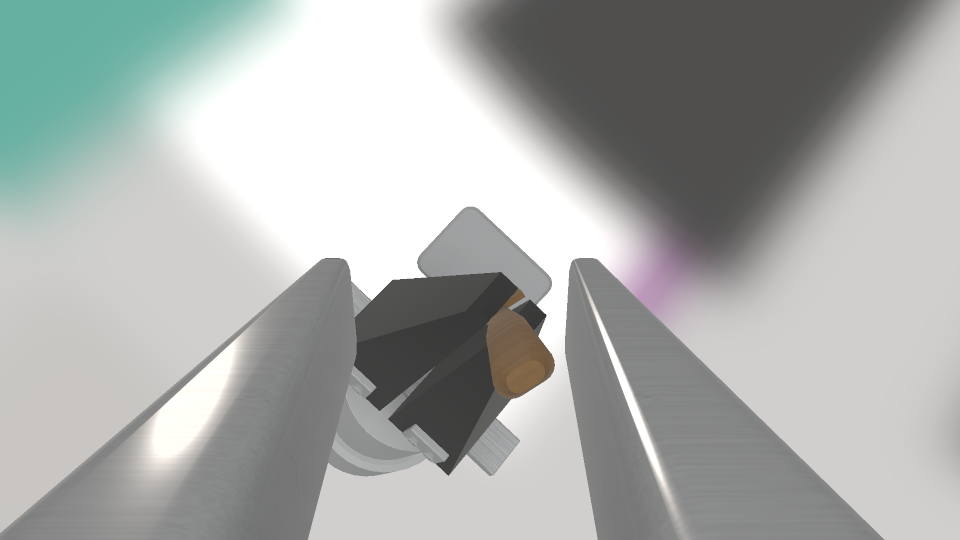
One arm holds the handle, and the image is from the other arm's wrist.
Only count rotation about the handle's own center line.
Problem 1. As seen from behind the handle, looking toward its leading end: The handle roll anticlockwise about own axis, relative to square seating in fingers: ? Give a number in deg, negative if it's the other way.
14
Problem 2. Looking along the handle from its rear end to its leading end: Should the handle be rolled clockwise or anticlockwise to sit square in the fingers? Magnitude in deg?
clockwise, 14°
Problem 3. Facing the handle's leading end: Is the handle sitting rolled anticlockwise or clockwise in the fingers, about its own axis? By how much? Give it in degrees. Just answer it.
clockwise, 14°
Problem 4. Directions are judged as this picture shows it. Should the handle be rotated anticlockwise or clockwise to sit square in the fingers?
anticlockwise
